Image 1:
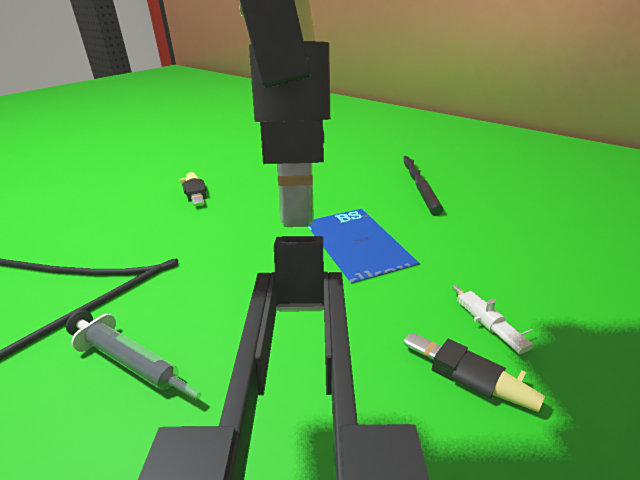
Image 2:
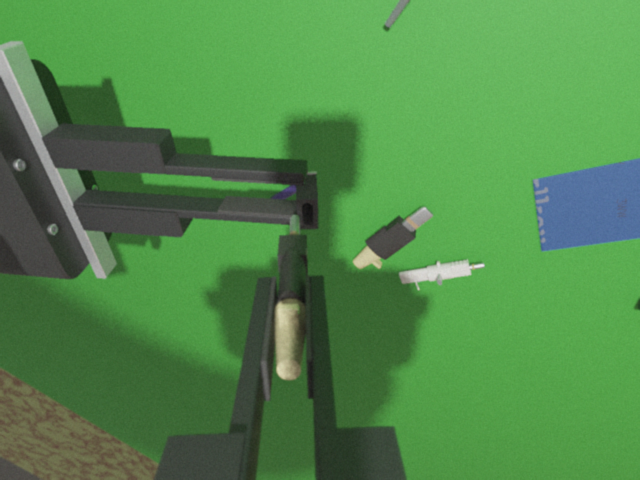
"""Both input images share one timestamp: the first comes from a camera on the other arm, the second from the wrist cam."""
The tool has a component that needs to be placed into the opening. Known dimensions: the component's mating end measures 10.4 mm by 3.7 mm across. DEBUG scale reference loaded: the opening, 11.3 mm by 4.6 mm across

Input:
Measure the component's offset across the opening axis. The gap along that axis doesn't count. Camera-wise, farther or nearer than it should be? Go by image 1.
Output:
Nearer

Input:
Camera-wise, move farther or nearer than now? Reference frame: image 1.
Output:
Farther

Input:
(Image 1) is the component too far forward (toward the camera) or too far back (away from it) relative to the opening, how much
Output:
too far forward, 5.1 mm
